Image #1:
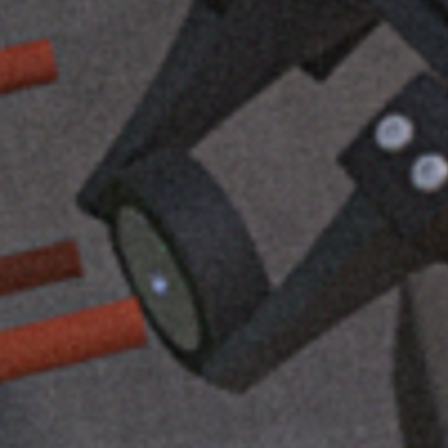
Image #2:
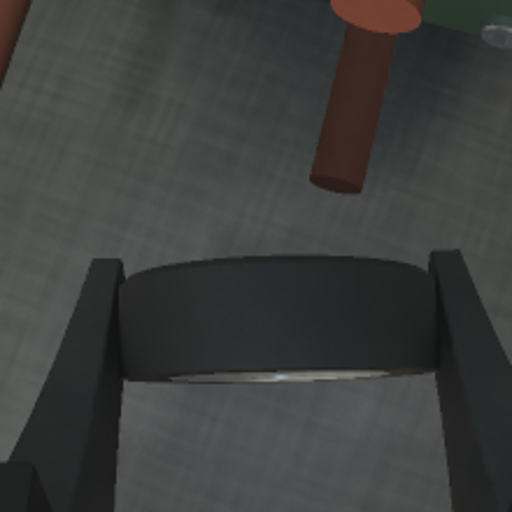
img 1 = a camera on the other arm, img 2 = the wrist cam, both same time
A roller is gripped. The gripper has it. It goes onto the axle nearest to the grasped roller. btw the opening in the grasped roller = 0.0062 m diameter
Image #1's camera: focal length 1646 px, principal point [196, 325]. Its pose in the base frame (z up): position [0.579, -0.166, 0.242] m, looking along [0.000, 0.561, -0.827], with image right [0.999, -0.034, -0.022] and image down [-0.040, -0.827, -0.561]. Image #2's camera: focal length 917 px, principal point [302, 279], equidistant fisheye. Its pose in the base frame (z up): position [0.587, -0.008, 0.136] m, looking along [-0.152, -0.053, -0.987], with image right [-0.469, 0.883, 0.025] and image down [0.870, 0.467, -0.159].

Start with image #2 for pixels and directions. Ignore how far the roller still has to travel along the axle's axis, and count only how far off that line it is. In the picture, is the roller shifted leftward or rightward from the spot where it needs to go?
It's shifted leftward.
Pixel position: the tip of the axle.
[335, 185]
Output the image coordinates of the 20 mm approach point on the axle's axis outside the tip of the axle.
[292, 363]
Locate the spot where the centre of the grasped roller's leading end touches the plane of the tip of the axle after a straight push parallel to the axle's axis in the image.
[299, 189]
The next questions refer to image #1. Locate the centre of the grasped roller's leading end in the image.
[156, 280]
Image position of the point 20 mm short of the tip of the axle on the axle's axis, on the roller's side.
[204, 226]
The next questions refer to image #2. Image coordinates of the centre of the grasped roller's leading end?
[276, 281]
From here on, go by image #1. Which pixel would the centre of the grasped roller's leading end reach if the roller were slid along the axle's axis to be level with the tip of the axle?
[88, 297]
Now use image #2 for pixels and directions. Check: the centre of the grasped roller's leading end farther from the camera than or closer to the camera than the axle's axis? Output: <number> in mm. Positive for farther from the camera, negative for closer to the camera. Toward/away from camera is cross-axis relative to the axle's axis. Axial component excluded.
+5.4
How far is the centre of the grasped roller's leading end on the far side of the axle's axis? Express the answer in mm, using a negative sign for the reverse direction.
+5.4
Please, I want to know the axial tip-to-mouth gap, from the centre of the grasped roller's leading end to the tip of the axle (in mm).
11.0 mm
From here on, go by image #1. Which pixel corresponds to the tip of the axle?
[79, 257]
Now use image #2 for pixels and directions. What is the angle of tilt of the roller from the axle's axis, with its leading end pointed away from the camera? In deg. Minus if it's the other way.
0
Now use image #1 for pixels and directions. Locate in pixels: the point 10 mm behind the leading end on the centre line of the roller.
[211, 252]
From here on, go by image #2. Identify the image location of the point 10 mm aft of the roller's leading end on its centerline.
[279, 369]
